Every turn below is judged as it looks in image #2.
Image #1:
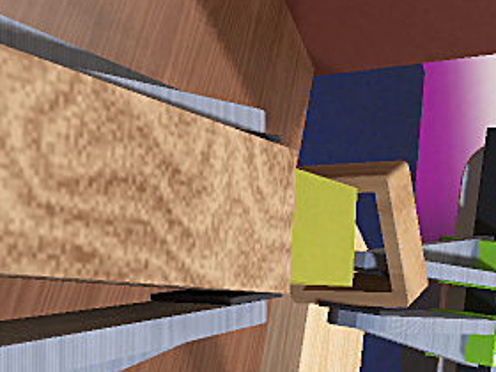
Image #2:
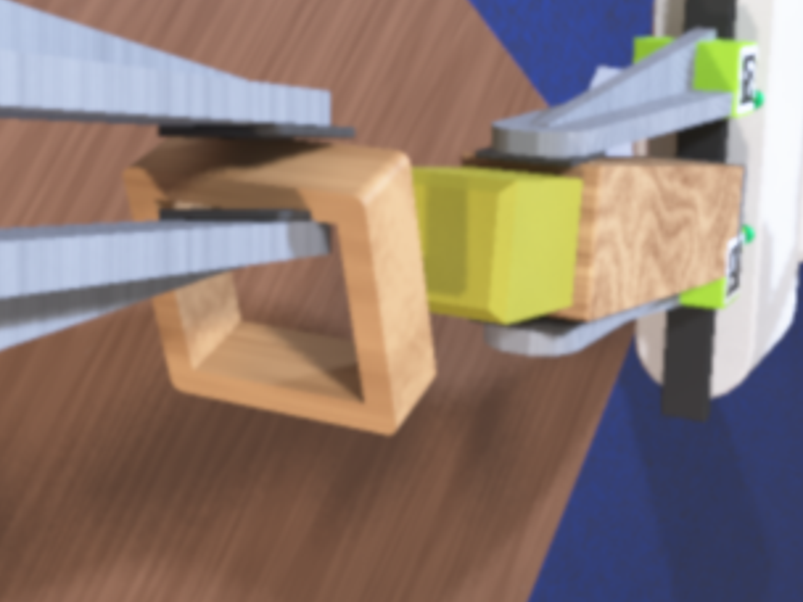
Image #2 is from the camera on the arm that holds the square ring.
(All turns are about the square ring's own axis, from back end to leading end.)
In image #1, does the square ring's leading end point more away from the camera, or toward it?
Toward
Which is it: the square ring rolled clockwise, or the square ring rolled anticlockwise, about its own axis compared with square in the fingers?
Clockwise
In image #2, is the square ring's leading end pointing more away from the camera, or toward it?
Away
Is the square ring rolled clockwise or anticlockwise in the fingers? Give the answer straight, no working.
Clockwise
